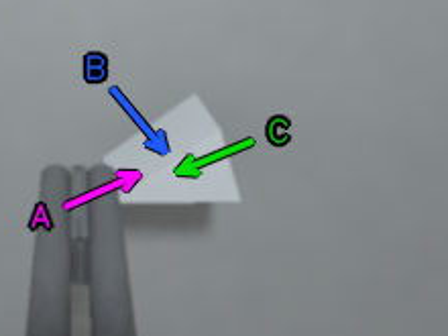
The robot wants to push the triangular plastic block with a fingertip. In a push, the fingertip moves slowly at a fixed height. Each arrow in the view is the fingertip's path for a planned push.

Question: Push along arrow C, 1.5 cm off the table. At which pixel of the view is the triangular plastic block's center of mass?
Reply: [178, 155]

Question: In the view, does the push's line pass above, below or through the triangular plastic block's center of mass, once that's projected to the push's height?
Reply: Below it

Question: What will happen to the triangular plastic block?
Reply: It slides, and turns clockwise by about 45° (seen from above).
